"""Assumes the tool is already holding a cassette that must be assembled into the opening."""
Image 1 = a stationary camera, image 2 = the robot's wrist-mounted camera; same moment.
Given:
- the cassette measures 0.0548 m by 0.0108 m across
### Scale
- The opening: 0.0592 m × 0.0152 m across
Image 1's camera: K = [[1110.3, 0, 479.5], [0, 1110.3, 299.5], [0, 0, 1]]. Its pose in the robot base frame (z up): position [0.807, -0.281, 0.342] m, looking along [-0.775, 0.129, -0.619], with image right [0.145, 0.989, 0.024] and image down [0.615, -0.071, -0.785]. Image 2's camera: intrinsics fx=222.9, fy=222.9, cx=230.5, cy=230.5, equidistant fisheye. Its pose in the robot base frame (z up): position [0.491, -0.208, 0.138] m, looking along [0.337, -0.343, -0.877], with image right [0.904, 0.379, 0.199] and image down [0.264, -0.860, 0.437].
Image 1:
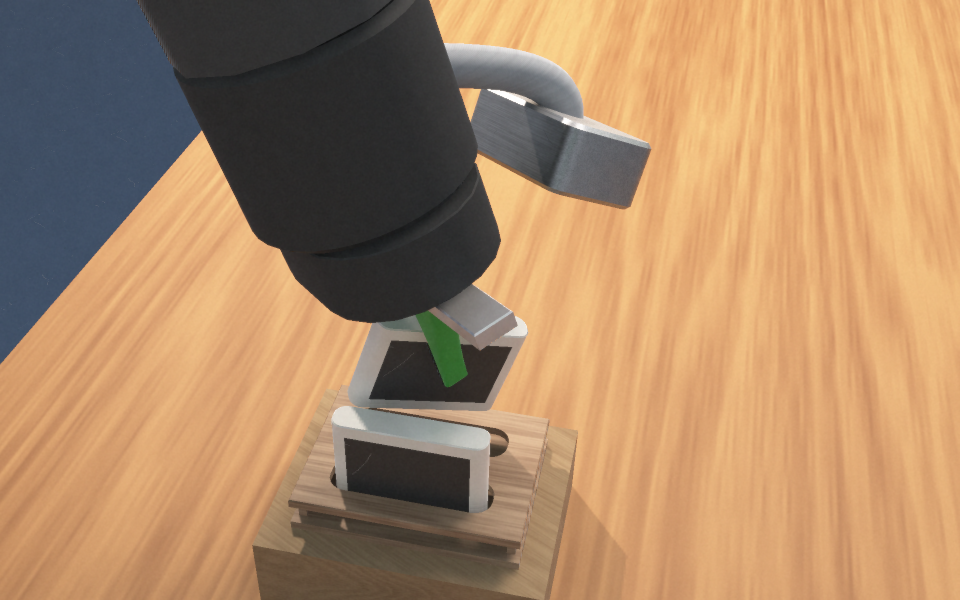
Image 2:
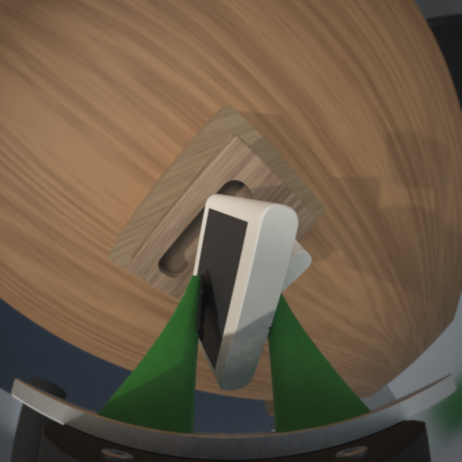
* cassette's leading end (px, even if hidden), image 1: (421, 398)
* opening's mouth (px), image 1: (430, 431)
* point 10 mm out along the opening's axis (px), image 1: (430, 412)
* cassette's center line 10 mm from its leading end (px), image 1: (429, 380)
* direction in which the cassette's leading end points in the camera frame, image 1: [-0.32, 0.71, 0.63]
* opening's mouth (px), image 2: (202, 233)
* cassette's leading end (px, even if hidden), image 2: (207, 263)
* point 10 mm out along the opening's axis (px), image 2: (204, 243)
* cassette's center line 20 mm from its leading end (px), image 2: (226, 285)
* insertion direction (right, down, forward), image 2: [-0.20, -0.44, 0.88]
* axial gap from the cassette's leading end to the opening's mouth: 1.92 cm
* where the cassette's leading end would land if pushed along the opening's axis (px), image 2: (203, 240)
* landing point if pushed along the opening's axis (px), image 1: (421, 436)
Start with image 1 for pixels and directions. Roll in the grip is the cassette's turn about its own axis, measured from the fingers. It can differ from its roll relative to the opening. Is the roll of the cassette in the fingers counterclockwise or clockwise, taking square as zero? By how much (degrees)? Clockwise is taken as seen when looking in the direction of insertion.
13° clockwise
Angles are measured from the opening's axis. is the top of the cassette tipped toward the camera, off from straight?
yes
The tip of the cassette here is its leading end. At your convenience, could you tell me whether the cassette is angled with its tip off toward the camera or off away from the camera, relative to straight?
Away
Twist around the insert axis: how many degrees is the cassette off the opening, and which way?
27°, counterclockwise
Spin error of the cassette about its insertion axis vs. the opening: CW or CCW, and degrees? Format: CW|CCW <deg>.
CCW 27
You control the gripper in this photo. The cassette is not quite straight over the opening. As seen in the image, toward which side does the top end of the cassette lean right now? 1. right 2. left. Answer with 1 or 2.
1
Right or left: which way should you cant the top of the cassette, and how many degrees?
Left, 17 degrees
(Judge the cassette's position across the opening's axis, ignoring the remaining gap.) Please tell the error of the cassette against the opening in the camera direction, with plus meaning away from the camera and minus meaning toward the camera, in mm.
-2.3 mm
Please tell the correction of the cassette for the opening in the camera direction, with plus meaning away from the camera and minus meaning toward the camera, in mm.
+2.3 mm
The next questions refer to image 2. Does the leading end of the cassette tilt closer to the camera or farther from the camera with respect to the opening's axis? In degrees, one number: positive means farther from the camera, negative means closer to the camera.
12
